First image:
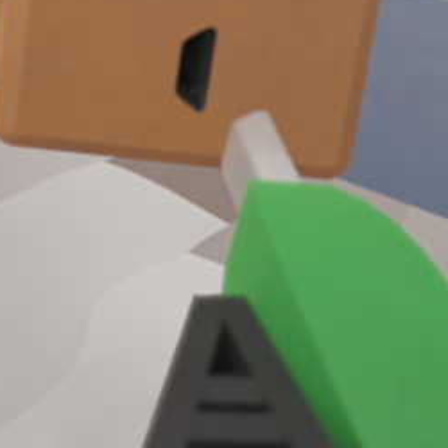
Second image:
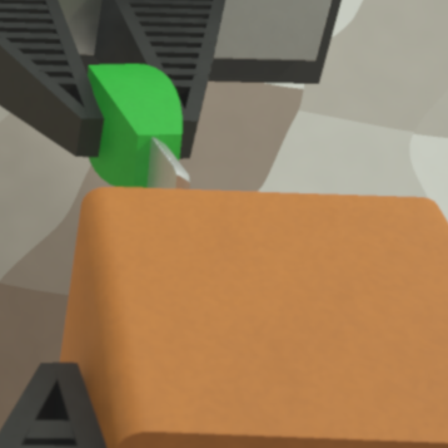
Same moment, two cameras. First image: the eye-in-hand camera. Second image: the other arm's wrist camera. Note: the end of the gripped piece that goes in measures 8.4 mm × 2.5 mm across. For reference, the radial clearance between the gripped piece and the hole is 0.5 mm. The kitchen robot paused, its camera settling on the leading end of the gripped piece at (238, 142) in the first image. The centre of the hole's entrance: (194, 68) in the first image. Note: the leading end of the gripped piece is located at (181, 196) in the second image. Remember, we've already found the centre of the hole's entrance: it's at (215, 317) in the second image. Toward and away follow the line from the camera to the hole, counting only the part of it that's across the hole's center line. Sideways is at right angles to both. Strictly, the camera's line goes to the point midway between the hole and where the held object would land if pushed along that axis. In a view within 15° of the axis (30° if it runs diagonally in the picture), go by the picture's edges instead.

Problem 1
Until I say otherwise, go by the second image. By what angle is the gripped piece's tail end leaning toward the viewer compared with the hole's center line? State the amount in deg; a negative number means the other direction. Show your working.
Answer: Tip at (181, 196)
30 mm back along its center line: (128, 121)
If it were straight, that would be at (150, 83)
The difference has a component of 28.0 px away from the viewer
At about 5.0 px/mm, that's 28.0 / 5.0 = 5.6 mm
Its tail end leans asin(5.6 / 30) = 11° that way, so its tip points toward the viewer
So: -11
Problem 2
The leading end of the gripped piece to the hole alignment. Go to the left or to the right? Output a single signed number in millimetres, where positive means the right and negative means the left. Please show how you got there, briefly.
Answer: Tip at (181, 196), hole at (215, 317)
Gap along the axis ≈ 23.5 mm
Pushed straight in, it lands at (215, 317)
Its miss has a component of 0.0 px to the left
Scale that way ≈ 8.53 px/mm
Offset = 0.0 / 8.53 = 0.0 mm
So: 0.0
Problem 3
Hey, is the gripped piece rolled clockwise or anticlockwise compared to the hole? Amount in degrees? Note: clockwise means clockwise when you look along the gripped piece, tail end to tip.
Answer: clockwise, 1°
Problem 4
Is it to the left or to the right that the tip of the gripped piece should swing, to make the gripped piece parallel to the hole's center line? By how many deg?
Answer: left, 10°
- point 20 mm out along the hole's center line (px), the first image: (230, 130)
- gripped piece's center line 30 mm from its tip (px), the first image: (344, 382)
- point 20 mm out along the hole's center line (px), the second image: (186, 212)
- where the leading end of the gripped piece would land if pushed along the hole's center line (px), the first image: (194, 68)
